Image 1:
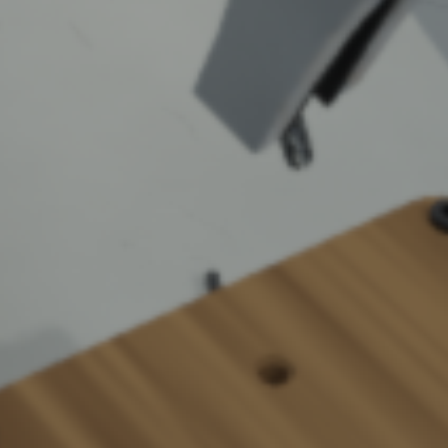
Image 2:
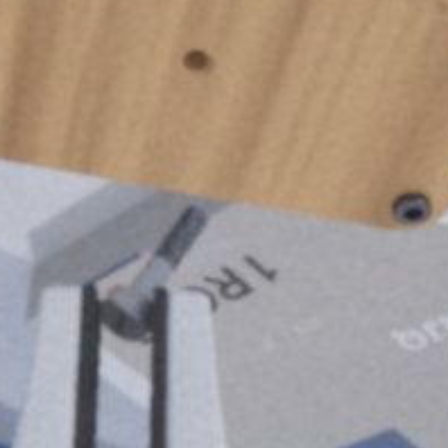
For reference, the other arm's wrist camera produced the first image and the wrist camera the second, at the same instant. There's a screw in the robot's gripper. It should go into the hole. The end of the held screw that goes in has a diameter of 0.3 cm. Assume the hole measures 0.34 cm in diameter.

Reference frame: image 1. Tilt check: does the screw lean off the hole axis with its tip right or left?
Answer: Right
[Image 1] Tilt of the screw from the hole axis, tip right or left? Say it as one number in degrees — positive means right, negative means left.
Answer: 12
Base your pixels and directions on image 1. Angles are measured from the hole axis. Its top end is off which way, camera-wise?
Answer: Toward the camera.
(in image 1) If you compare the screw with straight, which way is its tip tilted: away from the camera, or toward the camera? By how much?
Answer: Away from the camera, 25 degrees
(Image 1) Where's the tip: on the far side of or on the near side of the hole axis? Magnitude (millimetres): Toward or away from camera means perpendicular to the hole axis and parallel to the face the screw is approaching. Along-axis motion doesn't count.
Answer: Far side, 1 mm
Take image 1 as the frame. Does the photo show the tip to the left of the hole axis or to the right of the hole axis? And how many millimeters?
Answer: Left, 2 mm
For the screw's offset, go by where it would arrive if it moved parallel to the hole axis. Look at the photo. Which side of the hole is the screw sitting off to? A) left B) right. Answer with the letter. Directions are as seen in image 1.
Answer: A
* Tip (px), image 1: x=299, y=157
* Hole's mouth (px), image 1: x=274, y=370
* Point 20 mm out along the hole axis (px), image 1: x=299, y=236
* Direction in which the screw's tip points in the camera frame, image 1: [0.22, 0.33, 0.92]
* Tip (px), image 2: x=197, y=214
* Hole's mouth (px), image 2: x=195, y=63
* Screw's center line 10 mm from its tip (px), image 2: x=153, y=277
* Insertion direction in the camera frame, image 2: [0.13, -0.64, 0.76]
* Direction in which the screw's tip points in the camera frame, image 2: [0.57, -0.59, 0.58]
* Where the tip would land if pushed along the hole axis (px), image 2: x=196, y=52
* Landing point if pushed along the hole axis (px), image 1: x=262, y=362
